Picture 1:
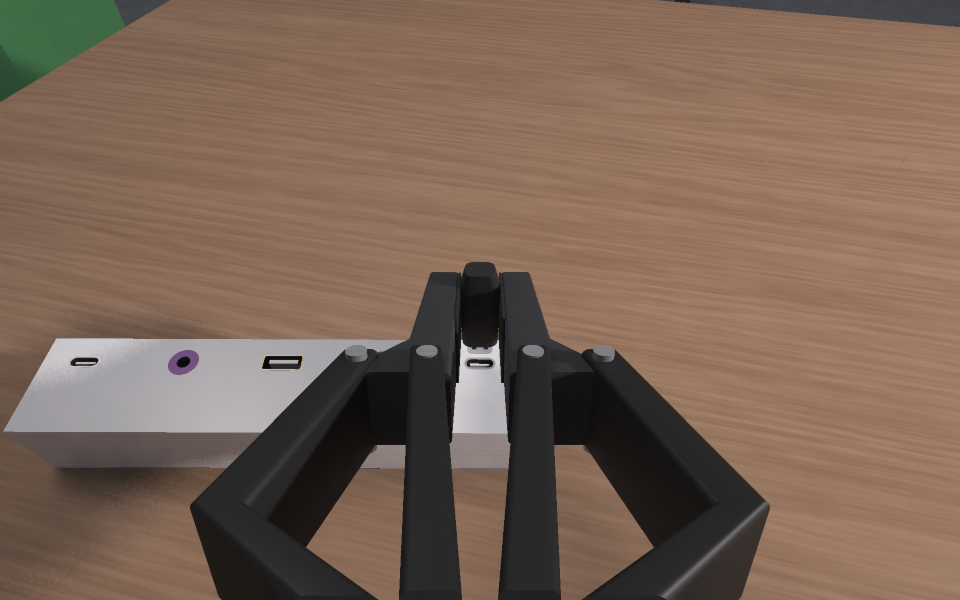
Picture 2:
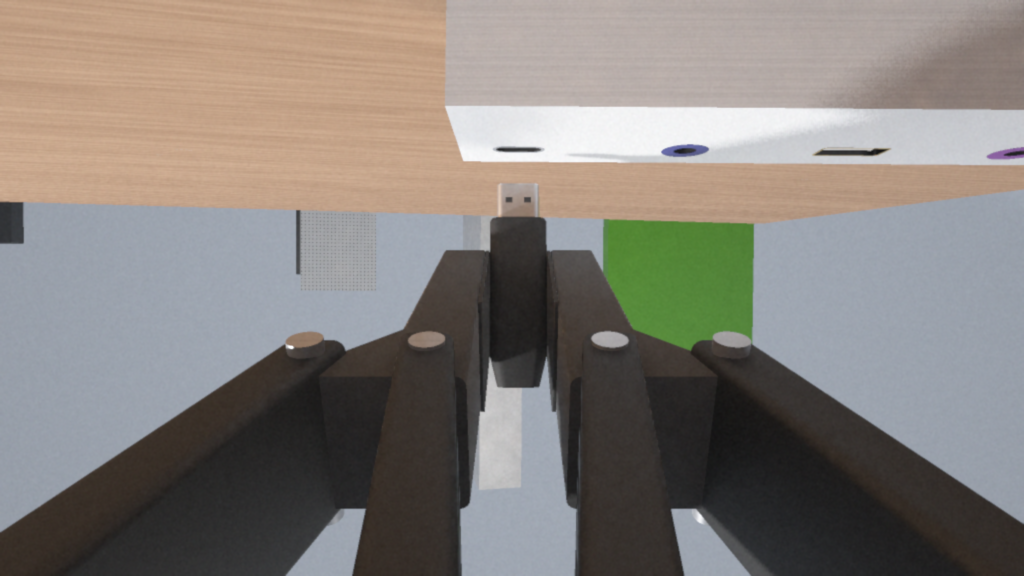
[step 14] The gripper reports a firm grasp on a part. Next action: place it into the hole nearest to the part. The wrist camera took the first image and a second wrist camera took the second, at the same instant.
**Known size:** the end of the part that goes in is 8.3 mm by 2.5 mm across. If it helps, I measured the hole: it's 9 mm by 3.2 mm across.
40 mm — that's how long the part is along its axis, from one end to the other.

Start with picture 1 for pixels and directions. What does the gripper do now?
It's lined up and straight, so push it straight in.
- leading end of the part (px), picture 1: (479, 350)
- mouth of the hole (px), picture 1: (479, 363)
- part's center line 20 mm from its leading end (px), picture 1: (479, 313)
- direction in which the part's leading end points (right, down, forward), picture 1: [0.00, 0.63, 0.78]
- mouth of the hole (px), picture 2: (518, 149)
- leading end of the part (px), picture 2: (518, 184)
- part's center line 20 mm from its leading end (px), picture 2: (518, 285)
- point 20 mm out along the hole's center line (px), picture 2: (517, 249)
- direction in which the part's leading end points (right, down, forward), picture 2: [0.00, -1.00, 0.06]
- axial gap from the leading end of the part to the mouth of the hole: 6.9 mm
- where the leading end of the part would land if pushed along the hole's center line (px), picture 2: (518, 149)
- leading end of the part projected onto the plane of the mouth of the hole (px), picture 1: (479, 362)
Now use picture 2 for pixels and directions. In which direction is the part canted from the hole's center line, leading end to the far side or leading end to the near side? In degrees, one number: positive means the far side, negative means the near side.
0
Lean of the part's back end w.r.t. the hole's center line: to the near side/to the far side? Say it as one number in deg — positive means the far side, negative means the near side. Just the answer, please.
0
